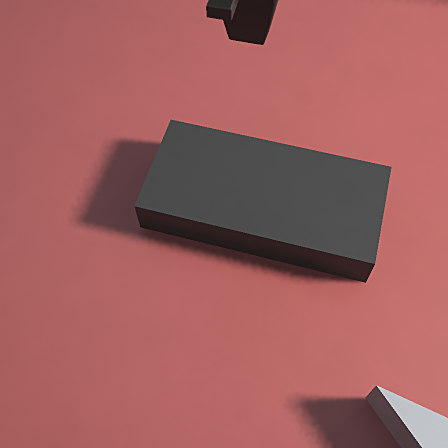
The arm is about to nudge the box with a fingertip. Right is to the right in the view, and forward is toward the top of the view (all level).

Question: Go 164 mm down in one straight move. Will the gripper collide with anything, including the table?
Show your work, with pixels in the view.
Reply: Path of the gripper's tip: [247, 37] to [243, 204]
Height above the table: 153 mm to -12 mm
After 124 mm, a finger hits the box at [256, 176].
Answer: Yes
